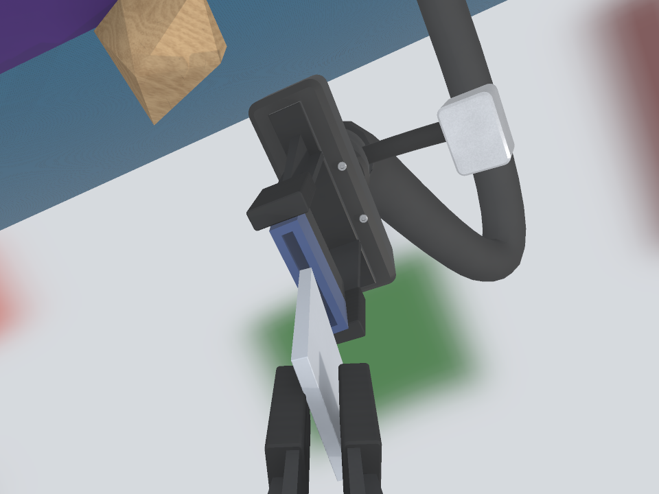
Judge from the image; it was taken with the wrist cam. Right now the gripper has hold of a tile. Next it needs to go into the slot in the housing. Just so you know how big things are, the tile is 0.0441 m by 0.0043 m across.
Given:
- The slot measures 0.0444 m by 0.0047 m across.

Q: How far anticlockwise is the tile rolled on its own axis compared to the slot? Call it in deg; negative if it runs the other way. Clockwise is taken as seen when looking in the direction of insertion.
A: -7
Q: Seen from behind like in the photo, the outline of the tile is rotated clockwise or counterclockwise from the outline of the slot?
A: clockwise
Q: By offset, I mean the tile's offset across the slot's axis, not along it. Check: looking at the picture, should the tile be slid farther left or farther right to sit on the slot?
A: Farther left
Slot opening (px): (310, 282)
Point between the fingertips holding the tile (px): (324, 395)
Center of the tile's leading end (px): (322, 319)
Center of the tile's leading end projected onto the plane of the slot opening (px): (322, 304)
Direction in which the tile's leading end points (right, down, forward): [-0.02, -0.39, 0.92]
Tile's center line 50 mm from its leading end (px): (323, 419)
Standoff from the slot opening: 11.1 mm
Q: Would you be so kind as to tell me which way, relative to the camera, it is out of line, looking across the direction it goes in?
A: Away from the camera
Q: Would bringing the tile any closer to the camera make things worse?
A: No
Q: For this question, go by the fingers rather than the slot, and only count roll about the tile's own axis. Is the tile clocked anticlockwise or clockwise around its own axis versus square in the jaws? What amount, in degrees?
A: Anticlockwise, 14°
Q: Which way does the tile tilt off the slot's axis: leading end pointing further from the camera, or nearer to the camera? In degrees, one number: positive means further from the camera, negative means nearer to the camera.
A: 0
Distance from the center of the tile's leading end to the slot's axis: 11.0 mm
